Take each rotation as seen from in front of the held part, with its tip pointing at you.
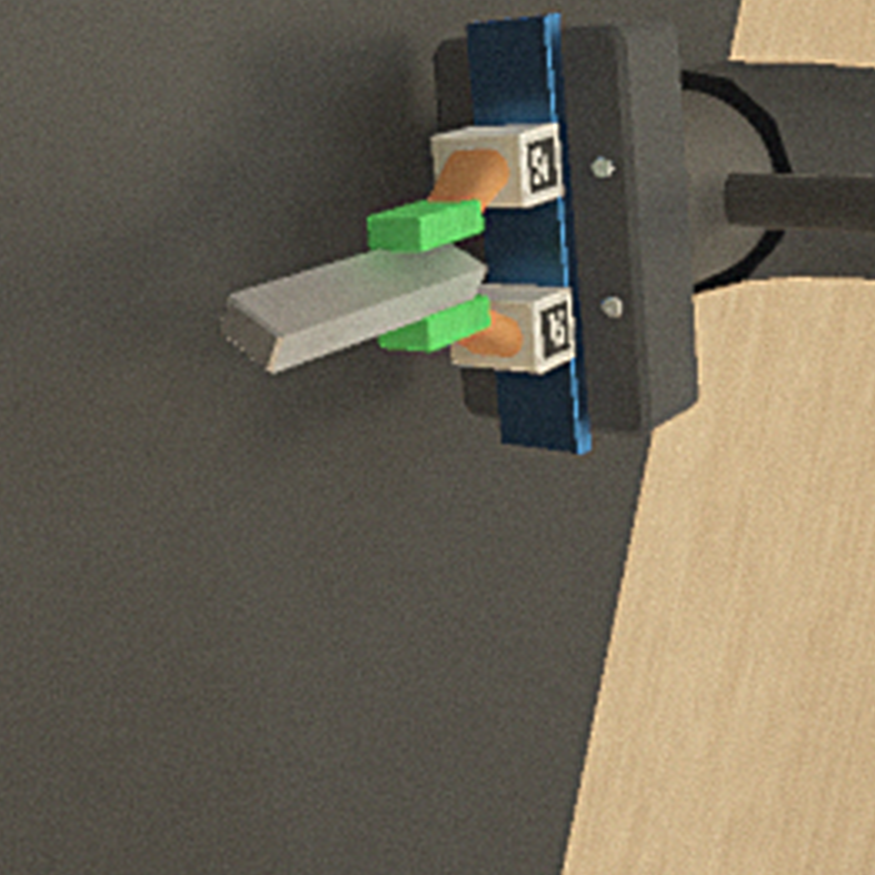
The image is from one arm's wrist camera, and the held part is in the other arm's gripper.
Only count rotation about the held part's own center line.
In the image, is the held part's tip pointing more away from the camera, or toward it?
Toward
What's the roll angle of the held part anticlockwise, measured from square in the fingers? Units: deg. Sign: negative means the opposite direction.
-29.3
